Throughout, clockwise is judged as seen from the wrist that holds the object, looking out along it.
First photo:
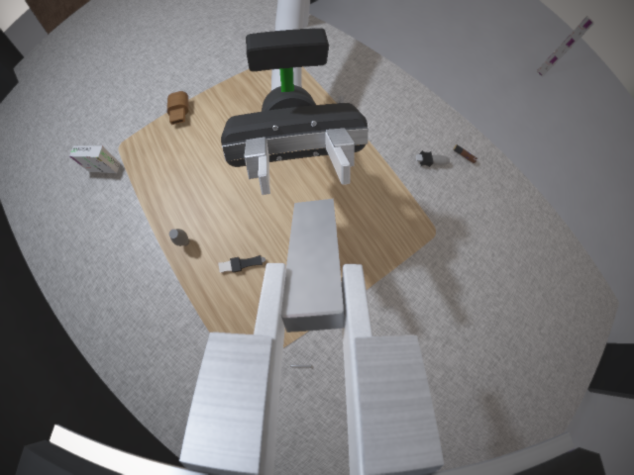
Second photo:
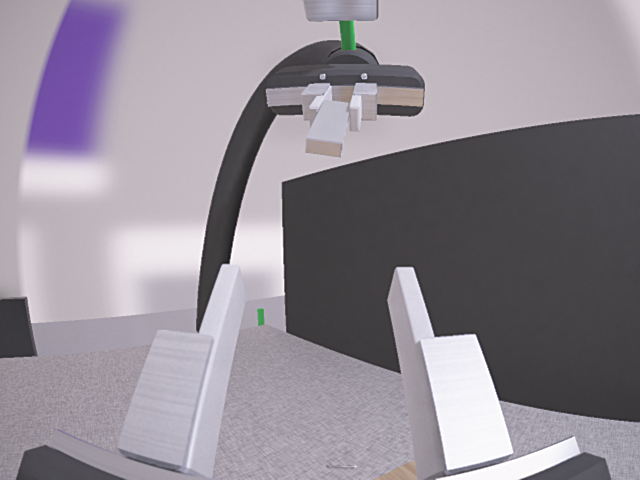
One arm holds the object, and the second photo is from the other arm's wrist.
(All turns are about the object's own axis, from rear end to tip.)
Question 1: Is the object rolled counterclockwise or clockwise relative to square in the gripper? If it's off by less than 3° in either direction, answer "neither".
counterclockwise
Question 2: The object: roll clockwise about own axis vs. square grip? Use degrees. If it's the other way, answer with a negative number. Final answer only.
-8
